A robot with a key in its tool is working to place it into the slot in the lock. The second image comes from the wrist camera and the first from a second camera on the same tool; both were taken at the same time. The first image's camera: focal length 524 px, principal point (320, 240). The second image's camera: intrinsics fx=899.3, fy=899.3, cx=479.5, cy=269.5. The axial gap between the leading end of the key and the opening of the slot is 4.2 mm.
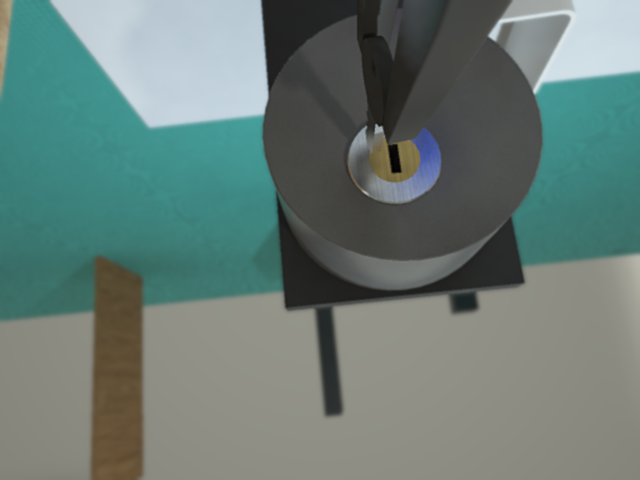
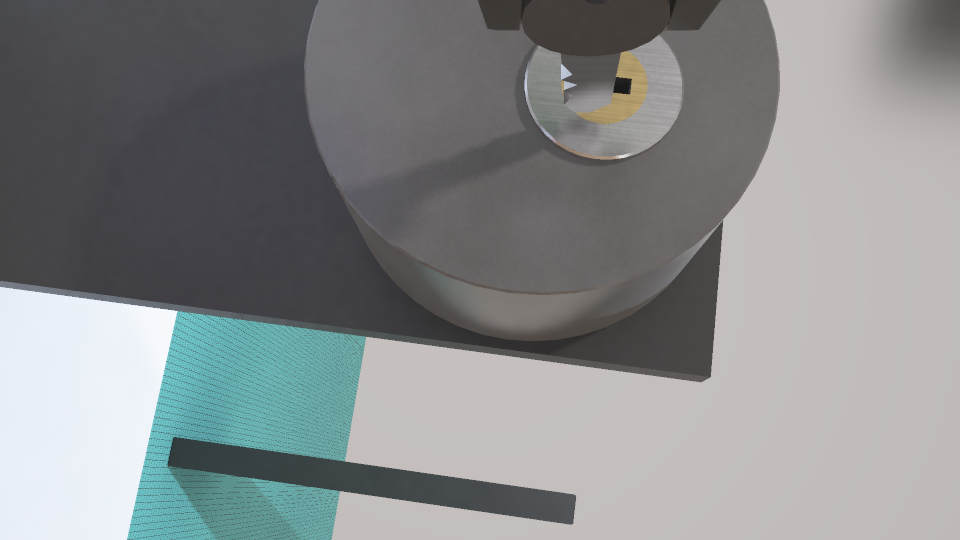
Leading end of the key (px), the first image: (371, 143)
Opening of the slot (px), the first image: (394, 158)
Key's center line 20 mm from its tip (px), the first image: (376, 105)
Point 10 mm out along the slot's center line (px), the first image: (397, 143)
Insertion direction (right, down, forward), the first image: [0.05, 0.27, 0.96]
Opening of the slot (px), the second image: (604, 83)
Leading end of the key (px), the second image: (582, 105)
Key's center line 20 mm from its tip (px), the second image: (590, 44)
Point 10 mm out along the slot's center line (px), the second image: (611, 56)
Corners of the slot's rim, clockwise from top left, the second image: (578, 72), (631, 78), (630, 94), (576, 88)
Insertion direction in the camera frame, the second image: [0.02, 0.24, 0.97]
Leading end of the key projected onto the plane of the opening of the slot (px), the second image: (579, 115)
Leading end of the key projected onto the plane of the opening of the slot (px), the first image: (371, 150)
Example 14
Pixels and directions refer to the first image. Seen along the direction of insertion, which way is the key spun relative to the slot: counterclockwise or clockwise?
It's spun counterclockwise.
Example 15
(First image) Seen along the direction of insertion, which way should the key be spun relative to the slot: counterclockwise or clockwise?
It should be spun clockwise.
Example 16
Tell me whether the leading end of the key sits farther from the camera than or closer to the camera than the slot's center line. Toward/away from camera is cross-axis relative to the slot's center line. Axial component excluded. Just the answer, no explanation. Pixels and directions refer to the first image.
Farther
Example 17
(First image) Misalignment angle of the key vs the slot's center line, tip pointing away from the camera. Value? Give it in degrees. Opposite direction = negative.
-2
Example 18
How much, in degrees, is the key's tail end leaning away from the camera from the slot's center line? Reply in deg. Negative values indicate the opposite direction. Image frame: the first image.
2
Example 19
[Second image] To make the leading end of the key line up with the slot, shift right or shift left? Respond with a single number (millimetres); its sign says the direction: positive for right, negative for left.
2.8
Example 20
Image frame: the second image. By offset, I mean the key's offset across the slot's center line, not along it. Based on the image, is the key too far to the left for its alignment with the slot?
Yes
